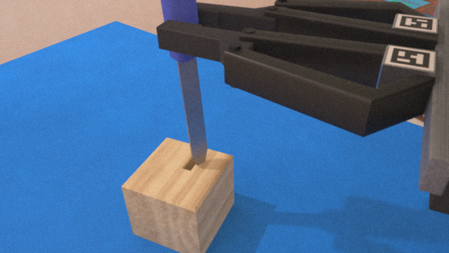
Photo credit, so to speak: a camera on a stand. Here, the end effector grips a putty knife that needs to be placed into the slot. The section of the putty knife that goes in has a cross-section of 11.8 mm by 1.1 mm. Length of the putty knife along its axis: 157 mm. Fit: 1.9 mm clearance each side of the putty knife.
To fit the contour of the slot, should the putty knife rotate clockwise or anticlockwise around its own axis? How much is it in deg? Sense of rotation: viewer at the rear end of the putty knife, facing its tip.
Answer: 21° anticlockwise
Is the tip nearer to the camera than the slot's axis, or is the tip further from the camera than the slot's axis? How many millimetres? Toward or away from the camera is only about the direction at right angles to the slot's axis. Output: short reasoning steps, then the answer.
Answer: Tip at x=201, y=163, slot at x=193, y=160
Gap along the axis ≈ 0.2 mm
Pushed straight in, it lands at x=201, y=163
Its miss has a component of 3.3 px nearer to the camera
Scale that way ≈ 1.09 px/mm
Offset = 3.3 / 1.09 = 3.0 mm
Answer: 3.0 mm nearer
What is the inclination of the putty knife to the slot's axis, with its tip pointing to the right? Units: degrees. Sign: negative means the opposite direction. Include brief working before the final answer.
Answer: Tip at x=201, y=163
50 mm back along its center line: x=191, y=90
If it were straight, that would be at x=195, y=91
The difference has a component of 4.2 px to the left
At about 1.89 px/mm, that's 4.2 / 1.89 = 2.2 mm
Its rear end leans asin(2.2 / 50) = 3° that way, so its tip points to the right
Answer: 3
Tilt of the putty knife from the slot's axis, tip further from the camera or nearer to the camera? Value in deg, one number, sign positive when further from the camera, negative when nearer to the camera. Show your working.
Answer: If it were straight, the putty knife would be seen about 49° from end-on
It's seen about 51° from end-on
Its rear end leans 51 - 49 = 2° further from the camera, so its tip points nearer to the camera
Answer: -2
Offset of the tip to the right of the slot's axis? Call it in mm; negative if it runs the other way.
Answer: 4.7
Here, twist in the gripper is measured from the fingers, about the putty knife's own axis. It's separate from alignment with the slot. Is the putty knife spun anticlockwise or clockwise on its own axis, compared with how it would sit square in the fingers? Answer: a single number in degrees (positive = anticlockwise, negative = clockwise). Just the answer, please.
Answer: -21
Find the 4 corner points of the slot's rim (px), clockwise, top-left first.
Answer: x=195, y=152, x=202, y=154, x=190, y=169, x=183, y=167
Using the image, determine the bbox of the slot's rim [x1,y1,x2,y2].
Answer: [183, 152, 202, 169]
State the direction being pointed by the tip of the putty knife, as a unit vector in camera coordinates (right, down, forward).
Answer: [0.07, 0.83, 0.56]
